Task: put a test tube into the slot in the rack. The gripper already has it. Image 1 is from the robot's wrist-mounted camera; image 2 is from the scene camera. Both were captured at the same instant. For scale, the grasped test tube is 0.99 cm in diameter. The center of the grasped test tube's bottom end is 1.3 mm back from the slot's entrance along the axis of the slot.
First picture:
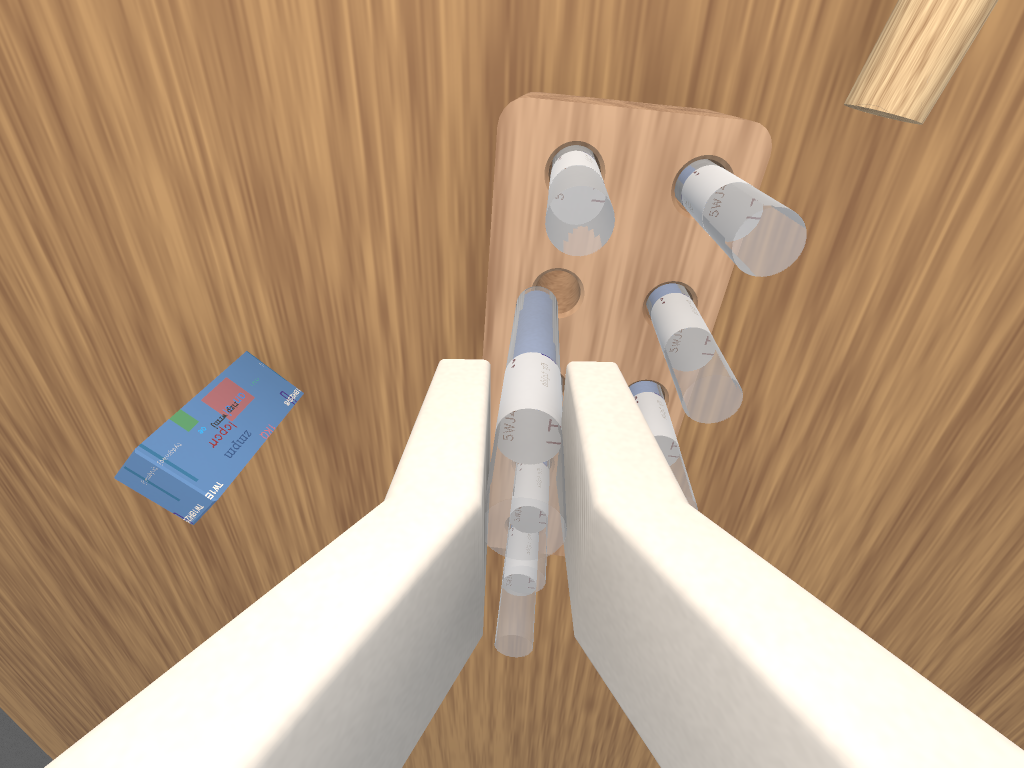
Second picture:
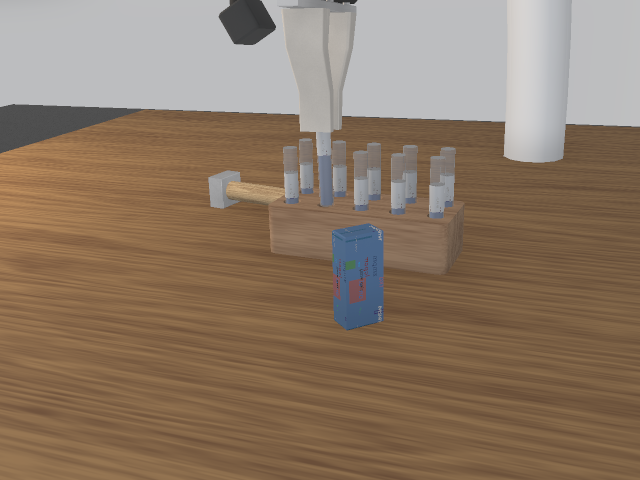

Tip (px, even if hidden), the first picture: (536, 304)
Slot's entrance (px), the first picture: (557, 293)
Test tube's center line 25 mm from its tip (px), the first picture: (534, 350)
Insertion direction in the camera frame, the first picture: [0.09, -0.53, 0.85]
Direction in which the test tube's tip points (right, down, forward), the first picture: [0.06, -0.49, 0.87]
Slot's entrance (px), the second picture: (326, 204)
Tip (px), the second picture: (327, 205)
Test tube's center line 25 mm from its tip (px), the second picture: (325, 170)
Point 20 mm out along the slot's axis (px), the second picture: (325, 177)
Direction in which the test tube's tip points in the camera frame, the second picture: [0.06, 0.95, 0.31]
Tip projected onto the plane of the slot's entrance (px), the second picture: (327, 206)
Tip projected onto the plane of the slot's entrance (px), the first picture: (537, 302)
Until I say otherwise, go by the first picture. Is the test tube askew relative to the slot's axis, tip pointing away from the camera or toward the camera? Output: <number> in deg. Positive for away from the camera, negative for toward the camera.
2
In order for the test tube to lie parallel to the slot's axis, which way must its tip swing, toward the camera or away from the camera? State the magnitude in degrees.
2 degrees toward
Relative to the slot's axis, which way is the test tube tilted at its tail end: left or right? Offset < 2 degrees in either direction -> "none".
none
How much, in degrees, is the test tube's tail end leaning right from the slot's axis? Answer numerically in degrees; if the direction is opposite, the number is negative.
1
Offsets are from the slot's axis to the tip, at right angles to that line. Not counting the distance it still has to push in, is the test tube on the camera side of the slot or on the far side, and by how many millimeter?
On the far side, 2.6 mm.
